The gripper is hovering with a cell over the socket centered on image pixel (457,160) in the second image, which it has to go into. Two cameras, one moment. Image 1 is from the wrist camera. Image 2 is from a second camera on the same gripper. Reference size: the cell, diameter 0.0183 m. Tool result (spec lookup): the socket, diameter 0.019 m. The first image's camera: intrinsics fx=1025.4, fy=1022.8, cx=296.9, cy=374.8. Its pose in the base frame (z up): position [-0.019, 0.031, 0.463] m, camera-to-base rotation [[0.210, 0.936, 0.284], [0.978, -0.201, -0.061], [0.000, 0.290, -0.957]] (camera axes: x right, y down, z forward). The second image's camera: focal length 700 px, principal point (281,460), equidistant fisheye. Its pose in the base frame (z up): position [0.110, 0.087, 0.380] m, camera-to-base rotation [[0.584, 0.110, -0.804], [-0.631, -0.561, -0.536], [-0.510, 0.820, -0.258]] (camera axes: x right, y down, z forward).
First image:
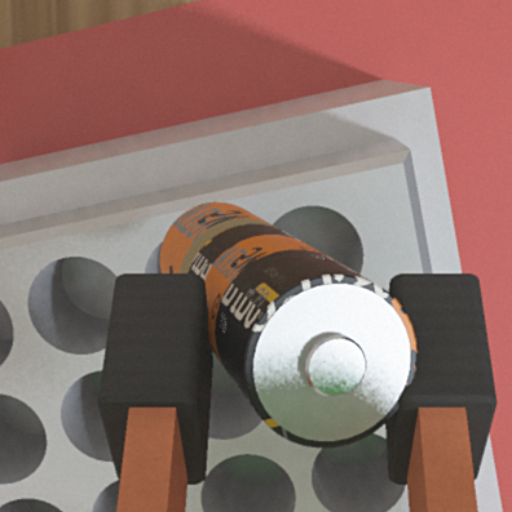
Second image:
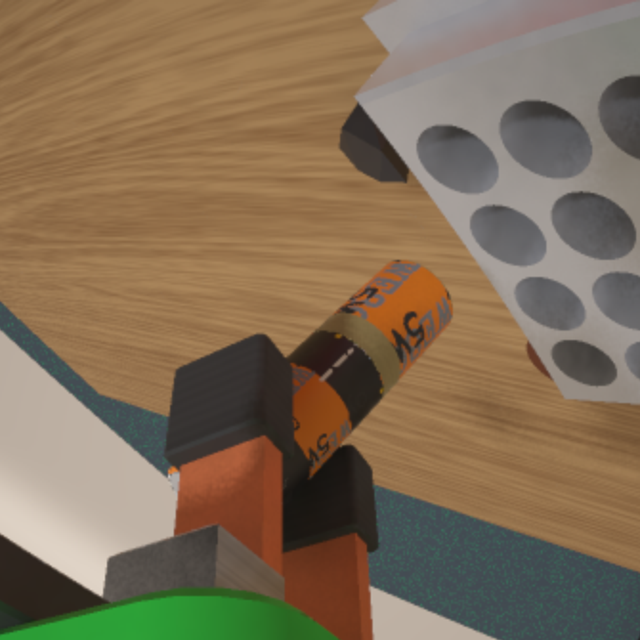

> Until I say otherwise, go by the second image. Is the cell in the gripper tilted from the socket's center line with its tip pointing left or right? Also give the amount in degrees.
11° right
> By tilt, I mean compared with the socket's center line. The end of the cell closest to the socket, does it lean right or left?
It leans right.
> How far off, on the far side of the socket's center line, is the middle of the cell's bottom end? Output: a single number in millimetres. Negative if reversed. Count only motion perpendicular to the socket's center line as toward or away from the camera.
14.5
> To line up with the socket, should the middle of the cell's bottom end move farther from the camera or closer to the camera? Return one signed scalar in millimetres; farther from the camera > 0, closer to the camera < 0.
-14.5
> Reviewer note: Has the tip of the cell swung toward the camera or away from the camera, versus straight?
The tip has swung 10° away from the camera.
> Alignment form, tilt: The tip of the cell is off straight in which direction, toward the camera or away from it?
The tip is off straight by 10° away from the camera.
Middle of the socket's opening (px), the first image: (312,256)
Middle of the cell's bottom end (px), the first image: (216,259)
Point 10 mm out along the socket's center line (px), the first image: (313,266)
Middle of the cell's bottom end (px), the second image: (416,296)
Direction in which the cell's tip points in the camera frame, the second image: [0.63, -0.66, 0.42]
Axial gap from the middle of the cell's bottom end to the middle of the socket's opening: 26.4 mm
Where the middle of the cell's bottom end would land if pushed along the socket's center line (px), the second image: (464,214)
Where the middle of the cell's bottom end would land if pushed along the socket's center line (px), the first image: (227,233)
